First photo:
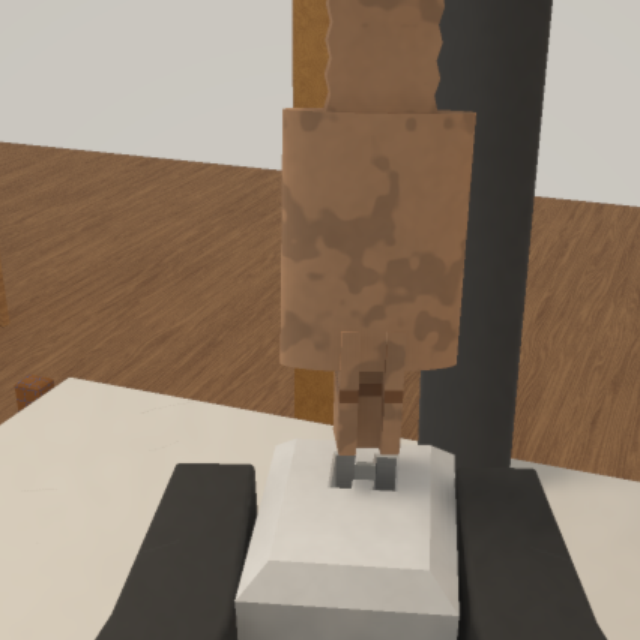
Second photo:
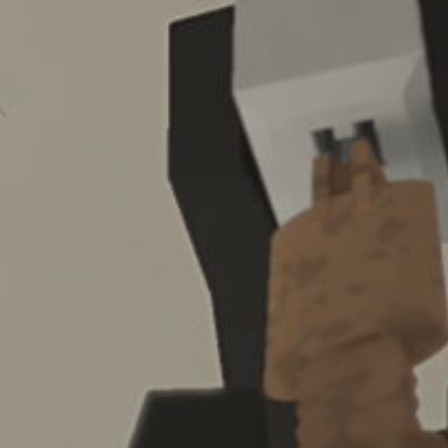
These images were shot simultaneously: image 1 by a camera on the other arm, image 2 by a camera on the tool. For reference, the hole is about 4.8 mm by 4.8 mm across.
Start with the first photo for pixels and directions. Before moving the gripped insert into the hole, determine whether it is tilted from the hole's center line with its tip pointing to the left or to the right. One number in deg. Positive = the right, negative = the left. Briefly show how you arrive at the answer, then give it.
Tip at (365,443)
20 mm back along its center line: (377,175)
If it were straight, that would be at (372,184)
The difference has a component of 4.0 px to the right
At about 14.93 px/mm, that's 4.0 / 14.93 = 0.3 mm
Its rear end leans asin(0.3 / 20) = 1° that way, so its tip points to the left
Answer: -1
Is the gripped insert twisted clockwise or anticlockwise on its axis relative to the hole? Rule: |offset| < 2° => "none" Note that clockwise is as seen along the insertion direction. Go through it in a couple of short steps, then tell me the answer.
Across its tip, its midline runs from (335,443) to (395,443)
Matched to the hole, that would run from (335,441) to (395,445)
So it's rolled about 9° anticlockwise
Answer: anticlockwise
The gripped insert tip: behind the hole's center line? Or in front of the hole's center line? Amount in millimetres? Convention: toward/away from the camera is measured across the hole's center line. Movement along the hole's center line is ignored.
0.0 mm
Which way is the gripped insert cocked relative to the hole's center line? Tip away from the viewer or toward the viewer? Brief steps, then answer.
Tip at (365,443)
20 mm back along its center line: (377,175)
If it were straight, that would be at (372,184)
The difference has a component of 12.7 px away from the viewer
At about 4.38 px/mm, that's 12.7 / 4.38 = 2.9 mm
Its rear end leans asin(2.9 / 20) = 8° that way, so its tip points toward the viewer
Answer: toward
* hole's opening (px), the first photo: (364,470)
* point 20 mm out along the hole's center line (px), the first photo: (371,220)
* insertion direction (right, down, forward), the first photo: [0.00, 0.86, 0.51]
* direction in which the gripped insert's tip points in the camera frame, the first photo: [-0.02, 0.92, 0.38]
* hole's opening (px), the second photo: (349,150)
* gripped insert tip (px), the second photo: (350,169)
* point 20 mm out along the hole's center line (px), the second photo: (360,330)
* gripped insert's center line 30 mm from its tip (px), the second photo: (358,421)
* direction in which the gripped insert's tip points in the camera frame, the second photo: [0.01, -0.62, 0.79]
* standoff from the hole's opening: 2.5 mm
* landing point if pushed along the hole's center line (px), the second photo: (349,150)
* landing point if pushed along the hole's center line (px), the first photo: (364,470)
